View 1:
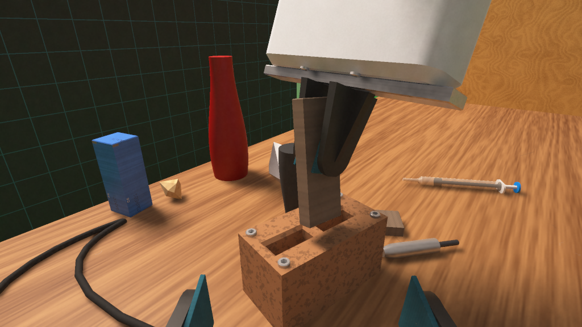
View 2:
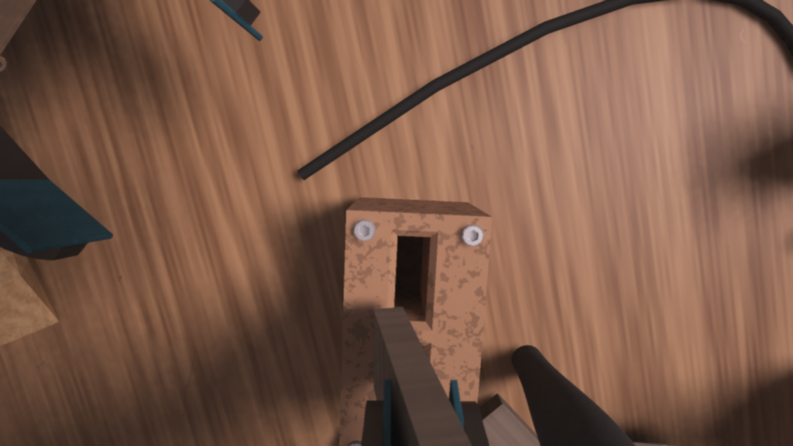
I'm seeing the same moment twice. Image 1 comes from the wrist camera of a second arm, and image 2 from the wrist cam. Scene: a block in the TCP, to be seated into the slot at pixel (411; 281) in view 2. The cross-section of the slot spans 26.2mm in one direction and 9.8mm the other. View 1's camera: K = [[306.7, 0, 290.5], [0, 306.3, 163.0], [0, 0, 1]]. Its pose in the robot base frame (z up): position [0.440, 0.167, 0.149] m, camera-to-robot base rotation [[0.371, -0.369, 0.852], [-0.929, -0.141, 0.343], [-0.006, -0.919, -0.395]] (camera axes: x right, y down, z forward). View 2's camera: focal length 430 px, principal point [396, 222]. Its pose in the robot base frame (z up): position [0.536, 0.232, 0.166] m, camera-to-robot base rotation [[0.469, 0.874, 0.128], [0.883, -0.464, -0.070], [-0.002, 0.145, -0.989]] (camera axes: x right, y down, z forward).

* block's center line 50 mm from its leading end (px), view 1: [316, 130]
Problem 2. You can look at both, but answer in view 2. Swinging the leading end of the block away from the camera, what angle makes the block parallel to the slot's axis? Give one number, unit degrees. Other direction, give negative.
+5
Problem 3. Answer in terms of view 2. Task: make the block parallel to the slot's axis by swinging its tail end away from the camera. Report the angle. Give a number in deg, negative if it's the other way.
-5
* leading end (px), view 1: [321, 220]
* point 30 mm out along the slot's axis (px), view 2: [416, 318]
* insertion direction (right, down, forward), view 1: [0.01, 0.92, 0.39]
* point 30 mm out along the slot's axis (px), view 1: [289, 190]
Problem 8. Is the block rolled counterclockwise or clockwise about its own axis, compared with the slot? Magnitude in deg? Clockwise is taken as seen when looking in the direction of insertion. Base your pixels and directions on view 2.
counterclockwise, 3 degrees
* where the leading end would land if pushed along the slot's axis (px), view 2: [388, 335]
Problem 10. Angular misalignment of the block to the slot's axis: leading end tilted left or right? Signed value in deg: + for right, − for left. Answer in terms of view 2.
-11
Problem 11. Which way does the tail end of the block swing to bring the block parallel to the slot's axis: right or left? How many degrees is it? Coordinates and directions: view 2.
left, 11 degrees
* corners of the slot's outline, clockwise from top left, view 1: [265, 243], [302, 225], [313, 233], [275, 252]
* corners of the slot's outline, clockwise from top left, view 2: [397, 236], [431, 238], [425, 324], [393, 322]
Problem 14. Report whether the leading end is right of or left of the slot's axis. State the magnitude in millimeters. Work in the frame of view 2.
left, 7.3 mm
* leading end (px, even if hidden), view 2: [387, 347]
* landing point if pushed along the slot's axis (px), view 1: [320, 232]
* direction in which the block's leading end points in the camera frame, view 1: [0.06, 0.98, 0.20]
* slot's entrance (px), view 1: [289, 238]
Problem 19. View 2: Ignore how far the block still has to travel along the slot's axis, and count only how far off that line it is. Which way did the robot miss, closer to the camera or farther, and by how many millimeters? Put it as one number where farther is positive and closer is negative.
+16.9 mm
